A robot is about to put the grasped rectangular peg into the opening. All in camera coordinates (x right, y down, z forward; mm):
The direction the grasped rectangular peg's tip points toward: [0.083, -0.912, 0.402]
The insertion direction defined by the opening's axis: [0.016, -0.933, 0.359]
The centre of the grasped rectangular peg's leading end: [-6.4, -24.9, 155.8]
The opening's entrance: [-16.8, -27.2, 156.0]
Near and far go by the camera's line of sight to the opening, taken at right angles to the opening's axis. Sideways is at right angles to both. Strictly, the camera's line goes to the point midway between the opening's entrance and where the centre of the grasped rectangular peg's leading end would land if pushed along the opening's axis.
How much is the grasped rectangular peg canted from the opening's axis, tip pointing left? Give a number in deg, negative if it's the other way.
-4

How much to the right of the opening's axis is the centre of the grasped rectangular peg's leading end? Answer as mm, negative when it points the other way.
+10

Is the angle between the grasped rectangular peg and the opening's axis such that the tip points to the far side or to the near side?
far side
